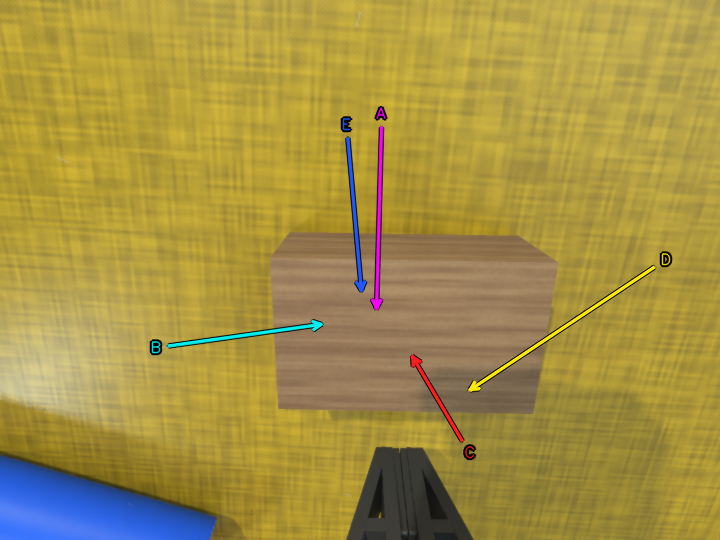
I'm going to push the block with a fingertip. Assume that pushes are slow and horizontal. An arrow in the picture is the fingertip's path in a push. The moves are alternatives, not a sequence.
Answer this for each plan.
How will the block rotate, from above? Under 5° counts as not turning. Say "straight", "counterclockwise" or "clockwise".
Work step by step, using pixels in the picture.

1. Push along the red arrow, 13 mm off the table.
Center of mass: (404, 317)
Path: (461, 440) to (412, 356)
Looking along the push, its line passes 3 mm left of the center of mass.
That leaves almost no lever to turn it.
Answer: straight

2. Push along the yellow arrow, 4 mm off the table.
Center of mass: (404, 317)
Path: (653, 267) to (470, 389)
Looking along the push, its line passes 31 mm left of the center of mass.
Pushing on the left turns it clockwise.
Answer: clockwise
